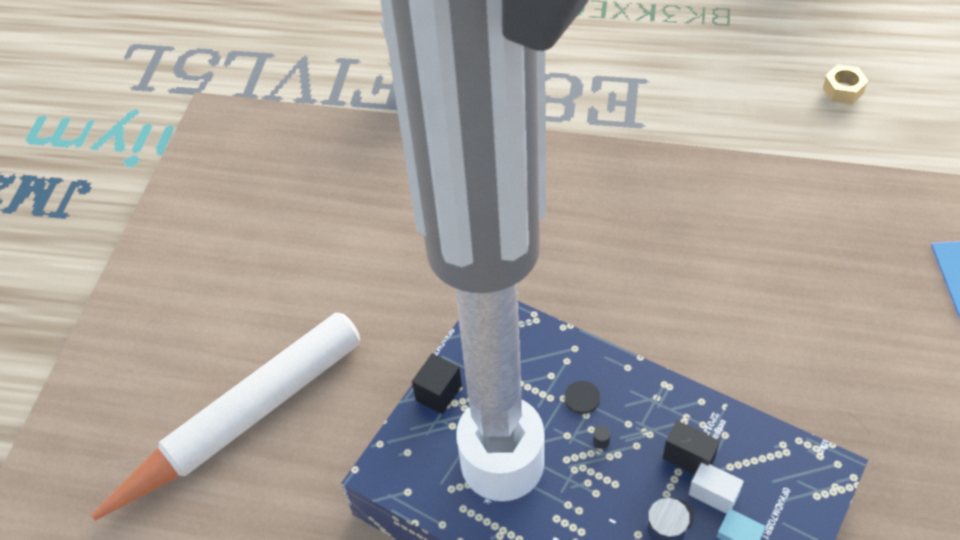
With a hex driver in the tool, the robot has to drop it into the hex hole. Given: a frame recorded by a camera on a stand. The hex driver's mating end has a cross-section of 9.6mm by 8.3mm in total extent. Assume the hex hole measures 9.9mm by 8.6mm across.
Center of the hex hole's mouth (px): (500, 433)
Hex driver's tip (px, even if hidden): (496, 418)
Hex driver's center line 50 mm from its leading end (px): (483, 250)
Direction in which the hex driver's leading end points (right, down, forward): [0.05, 0.61, 0.79]
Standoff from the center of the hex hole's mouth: 7 mm
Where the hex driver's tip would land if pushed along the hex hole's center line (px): (498, 436)
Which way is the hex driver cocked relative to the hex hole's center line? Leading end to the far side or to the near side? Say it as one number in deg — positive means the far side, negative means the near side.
-1
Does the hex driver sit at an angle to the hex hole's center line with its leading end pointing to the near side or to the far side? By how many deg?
Near side, 1°
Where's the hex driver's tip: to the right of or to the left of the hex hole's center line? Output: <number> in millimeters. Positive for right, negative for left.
0
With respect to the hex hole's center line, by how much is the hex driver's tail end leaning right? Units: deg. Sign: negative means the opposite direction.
0
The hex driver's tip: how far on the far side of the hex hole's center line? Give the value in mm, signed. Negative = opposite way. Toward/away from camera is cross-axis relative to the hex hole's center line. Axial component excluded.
-1
